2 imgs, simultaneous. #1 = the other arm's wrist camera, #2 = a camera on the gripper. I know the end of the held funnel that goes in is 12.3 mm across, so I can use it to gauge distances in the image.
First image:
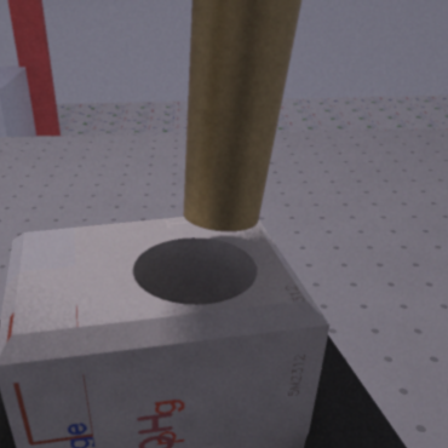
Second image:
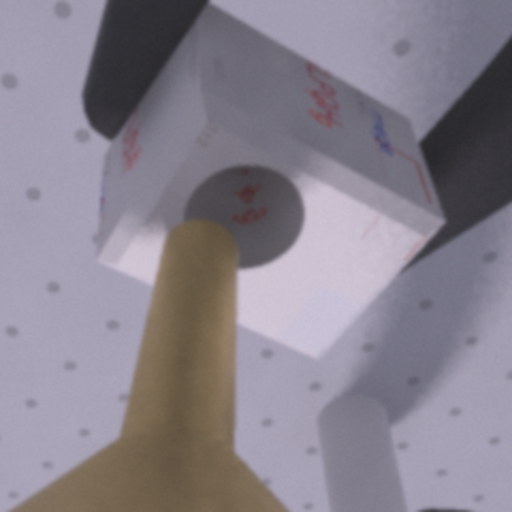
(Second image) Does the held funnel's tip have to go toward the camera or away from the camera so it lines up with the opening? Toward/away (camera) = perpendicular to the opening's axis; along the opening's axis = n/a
Toward

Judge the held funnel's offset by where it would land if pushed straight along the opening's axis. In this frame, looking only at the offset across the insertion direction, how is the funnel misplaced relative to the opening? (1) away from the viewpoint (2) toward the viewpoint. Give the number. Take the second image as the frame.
1
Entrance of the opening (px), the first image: [194, 267]
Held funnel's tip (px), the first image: [220, 215]
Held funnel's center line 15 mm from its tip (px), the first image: [234, 96]
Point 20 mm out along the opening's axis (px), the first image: [196, 110]
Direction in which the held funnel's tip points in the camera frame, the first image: [-0.05, 0.85, 0.52]
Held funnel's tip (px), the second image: [200, 252]
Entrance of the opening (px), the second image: [243, 219]
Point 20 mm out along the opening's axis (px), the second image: [254, 318]
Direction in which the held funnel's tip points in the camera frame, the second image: [0.11, -0.75, 0.65]
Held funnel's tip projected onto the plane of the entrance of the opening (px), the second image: [199, 230]
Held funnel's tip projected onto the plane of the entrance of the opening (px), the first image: [219, 248]
